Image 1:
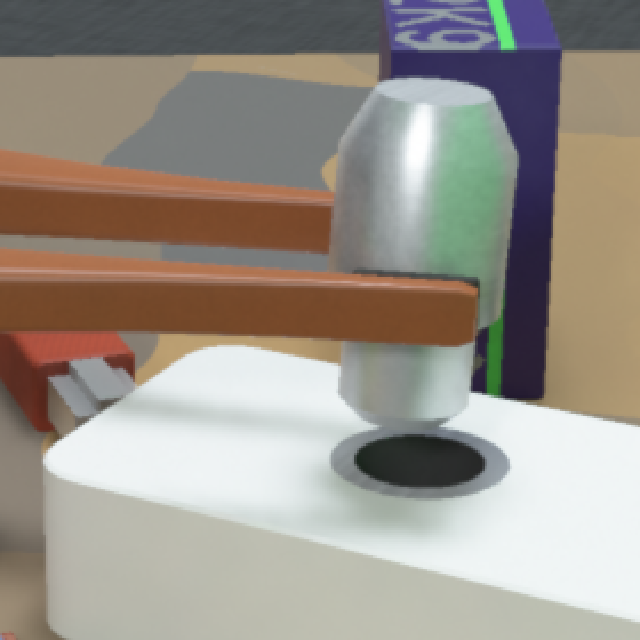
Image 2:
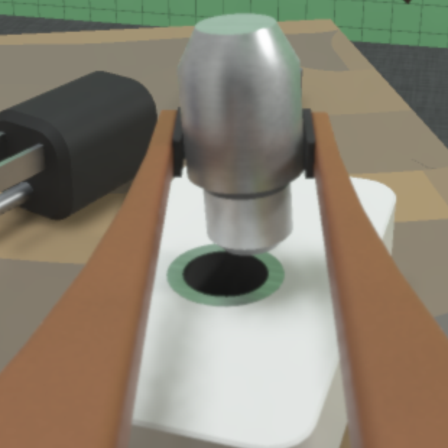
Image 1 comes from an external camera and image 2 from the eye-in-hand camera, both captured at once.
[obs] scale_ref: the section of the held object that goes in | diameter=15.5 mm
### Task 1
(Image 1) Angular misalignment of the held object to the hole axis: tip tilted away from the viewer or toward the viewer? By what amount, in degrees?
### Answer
toward, 4 degrees
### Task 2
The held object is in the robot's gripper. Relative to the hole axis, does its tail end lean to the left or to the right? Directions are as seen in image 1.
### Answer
right
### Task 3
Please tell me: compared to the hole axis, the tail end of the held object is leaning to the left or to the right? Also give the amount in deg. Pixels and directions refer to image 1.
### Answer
right, 4 degrees
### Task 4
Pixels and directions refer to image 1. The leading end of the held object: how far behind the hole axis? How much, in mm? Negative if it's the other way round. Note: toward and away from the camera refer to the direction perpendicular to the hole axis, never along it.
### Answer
-4.3
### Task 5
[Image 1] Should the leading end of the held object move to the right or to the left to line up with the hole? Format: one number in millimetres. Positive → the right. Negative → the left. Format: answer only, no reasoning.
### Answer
2.4
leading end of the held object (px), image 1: (400, 414)
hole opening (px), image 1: (419, 461)
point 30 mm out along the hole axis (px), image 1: (427, 232)
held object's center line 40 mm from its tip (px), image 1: (433, 92)
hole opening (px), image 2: (225, 273)
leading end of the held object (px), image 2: (250, 240)
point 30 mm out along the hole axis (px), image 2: (225, 124)
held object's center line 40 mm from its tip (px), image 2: (235, 24)
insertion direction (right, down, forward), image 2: [-0.02, 0.91, 0.41]
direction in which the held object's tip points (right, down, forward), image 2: [0.05, 0.93, 0.35]
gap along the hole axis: 8.0 mm
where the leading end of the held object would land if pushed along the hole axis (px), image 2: (250, 278)
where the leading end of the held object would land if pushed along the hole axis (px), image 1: (398, 475)
